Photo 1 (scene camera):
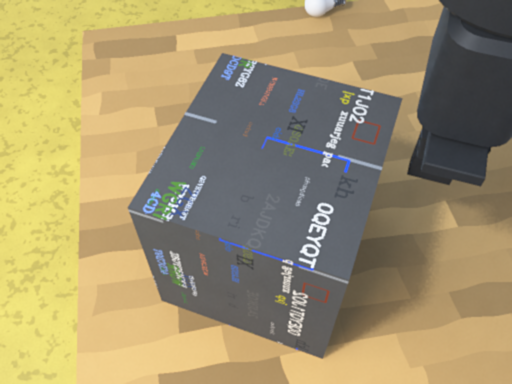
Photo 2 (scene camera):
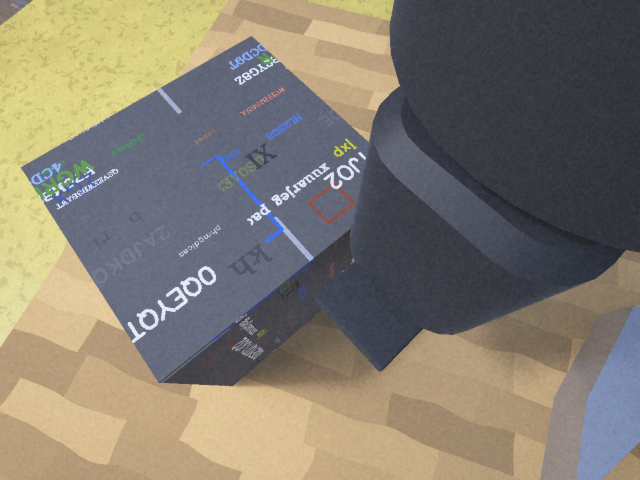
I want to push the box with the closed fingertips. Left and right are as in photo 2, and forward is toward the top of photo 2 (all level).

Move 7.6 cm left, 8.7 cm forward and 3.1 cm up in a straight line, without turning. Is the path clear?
No
